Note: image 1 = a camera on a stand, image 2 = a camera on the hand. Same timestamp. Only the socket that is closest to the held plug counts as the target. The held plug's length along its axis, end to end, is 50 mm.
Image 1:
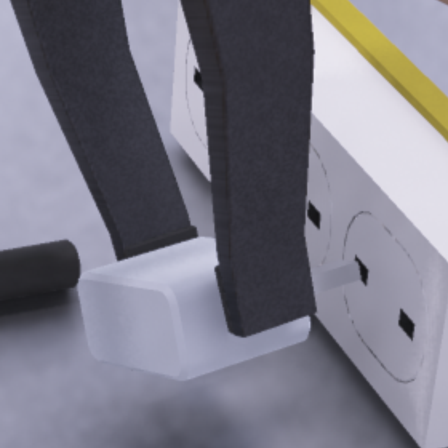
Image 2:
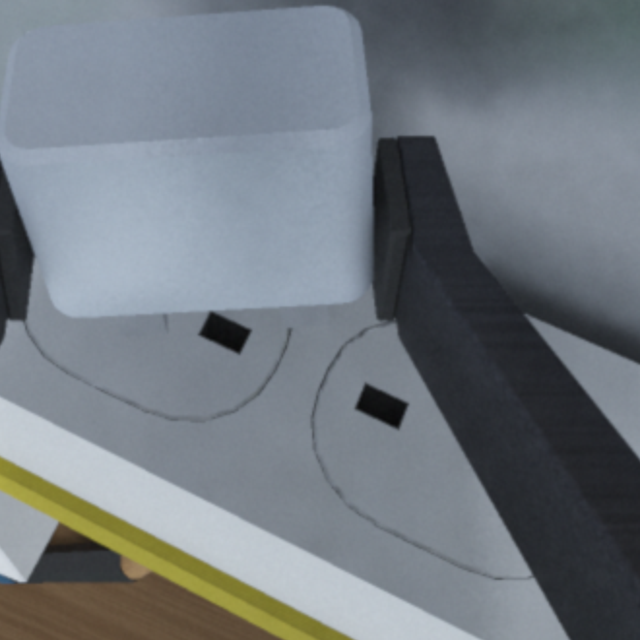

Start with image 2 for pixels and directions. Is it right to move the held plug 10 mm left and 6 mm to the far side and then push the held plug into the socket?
Not yet. Swing the held plug's rear end 11° right and 3° to the near side, pivoting on its leading end. Twist it 25° clockwise, as seen from its rear end. Then make that move, and push it straight in.
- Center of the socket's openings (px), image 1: (383, 297)
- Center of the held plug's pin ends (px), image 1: (321, 265)
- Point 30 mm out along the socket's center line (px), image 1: (255, 320)
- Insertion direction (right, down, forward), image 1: [0.95, -0.18, 0.24]
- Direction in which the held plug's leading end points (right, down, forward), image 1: [0.87, -0.28, 0.40]
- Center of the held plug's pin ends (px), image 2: (224, 319)
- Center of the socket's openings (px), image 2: (157, 300)
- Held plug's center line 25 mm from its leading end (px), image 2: (205, 212)
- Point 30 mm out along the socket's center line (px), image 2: (168, 189)
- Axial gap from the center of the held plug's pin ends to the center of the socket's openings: 10 mm
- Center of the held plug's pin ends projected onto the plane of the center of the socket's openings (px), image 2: (218, 350)
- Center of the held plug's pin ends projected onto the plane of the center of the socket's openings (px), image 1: (361, 257)
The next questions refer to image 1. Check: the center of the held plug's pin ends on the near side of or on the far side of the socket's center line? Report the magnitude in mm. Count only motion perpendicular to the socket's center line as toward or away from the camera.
Far side, 7 mm
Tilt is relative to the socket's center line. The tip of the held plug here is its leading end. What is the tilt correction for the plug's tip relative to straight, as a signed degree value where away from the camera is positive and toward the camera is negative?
-10°
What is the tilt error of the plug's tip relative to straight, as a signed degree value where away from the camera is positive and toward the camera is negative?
+10°
